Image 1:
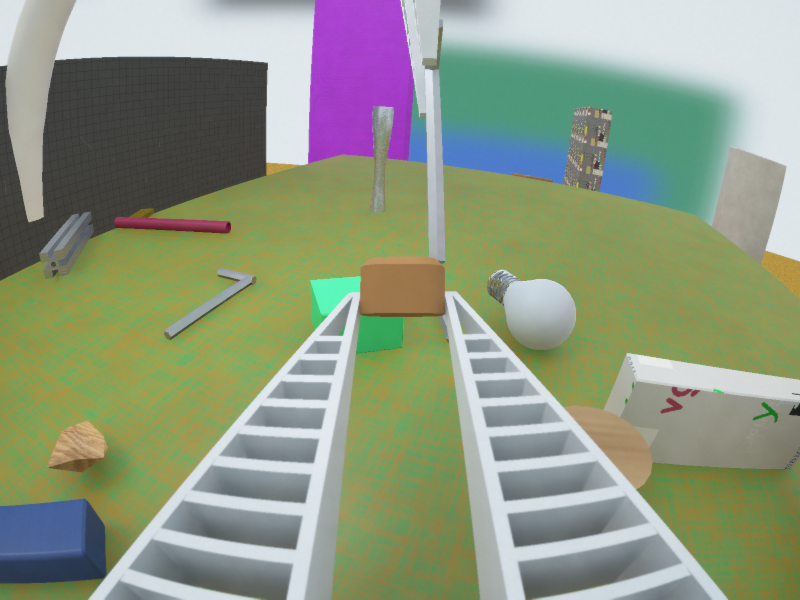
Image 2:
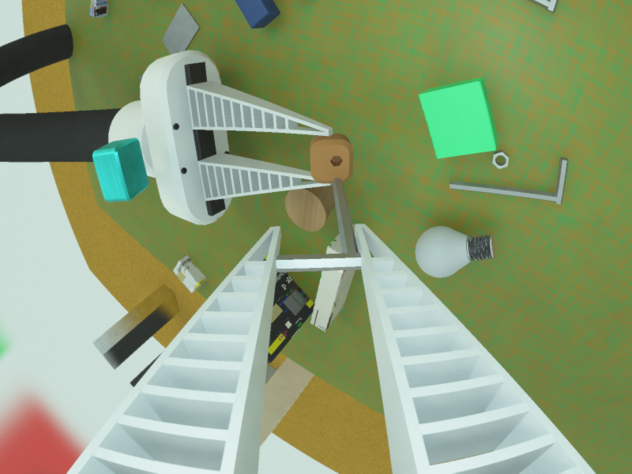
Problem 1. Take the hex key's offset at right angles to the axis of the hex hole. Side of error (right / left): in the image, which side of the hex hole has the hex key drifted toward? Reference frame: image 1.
Right
